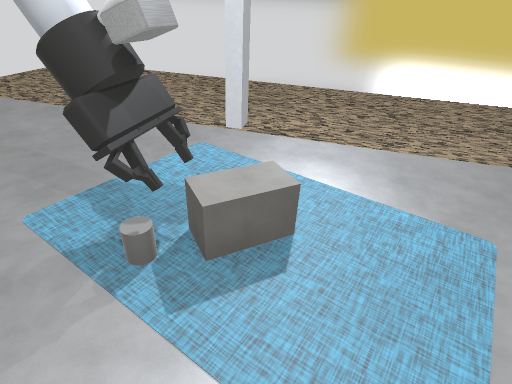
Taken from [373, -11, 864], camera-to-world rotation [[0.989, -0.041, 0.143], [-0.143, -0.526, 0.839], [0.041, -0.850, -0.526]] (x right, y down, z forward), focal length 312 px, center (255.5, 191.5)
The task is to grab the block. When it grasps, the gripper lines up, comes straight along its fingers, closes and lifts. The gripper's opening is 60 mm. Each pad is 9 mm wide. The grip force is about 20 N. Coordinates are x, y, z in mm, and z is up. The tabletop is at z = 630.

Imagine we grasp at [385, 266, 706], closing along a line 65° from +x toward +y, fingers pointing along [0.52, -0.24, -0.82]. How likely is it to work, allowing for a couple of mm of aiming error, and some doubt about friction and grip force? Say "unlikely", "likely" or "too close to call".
unlikely
